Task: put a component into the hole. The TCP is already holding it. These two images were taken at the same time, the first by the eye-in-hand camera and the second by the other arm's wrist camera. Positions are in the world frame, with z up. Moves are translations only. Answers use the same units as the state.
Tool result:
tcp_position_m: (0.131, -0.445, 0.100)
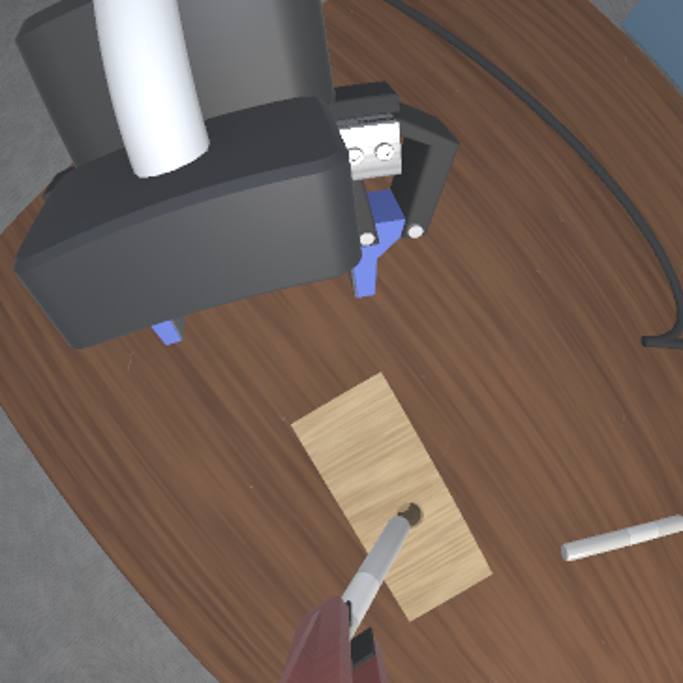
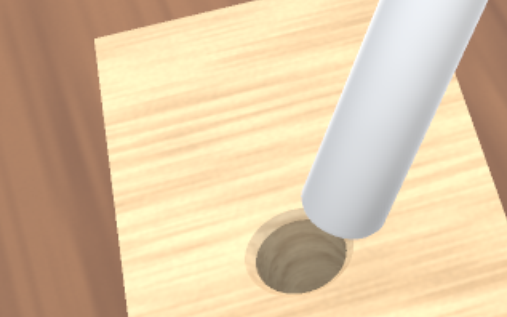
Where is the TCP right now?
(0.131, -0.445, 0.100)

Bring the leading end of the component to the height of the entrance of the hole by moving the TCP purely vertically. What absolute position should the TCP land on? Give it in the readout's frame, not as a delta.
(0.131, -0.445, 0.096)

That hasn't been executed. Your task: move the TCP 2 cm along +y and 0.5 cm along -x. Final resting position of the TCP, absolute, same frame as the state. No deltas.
(0.126, -0.425, 0.100)
